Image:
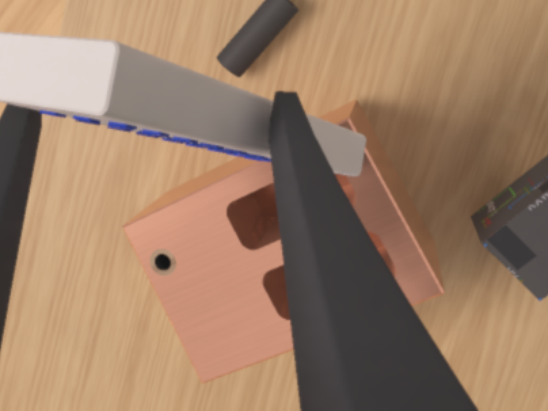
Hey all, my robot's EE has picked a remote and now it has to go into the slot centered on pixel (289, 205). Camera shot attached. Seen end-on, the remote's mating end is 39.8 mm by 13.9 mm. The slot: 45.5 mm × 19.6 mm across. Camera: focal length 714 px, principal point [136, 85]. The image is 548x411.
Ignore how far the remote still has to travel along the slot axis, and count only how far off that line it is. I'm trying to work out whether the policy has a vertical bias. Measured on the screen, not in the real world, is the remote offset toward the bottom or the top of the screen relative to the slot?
Top
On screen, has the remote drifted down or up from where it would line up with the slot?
Up
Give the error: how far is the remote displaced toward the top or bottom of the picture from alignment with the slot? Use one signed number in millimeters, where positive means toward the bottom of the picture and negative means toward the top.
-23 mm
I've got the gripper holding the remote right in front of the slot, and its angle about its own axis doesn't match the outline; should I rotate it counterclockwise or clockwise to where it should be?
Rotate it 34° counterclockwise.
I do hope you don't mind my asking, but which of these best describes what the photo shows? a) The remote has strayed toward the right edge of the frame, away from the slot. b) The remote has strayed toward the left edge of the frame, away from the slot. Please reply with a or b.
a
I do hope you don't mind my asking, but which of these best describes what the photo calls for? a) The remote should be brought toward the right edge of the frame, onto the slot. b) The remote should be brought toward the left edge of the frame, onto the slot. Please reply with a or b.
b
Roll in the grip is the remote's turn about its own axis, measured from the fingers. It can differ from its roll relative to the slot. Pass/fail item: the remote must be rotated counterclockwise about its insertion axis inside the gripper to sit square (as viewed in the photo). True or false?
True
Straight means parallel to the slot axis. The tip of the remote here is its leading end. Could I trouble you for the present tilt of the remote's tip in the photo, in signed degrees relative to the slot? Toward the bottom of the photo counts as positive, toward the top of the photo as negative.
+15°
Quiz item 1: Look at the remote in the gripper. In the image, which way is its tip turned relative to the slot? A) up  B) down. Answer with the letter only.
B
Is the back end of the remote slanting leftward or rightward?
It slants leftward.
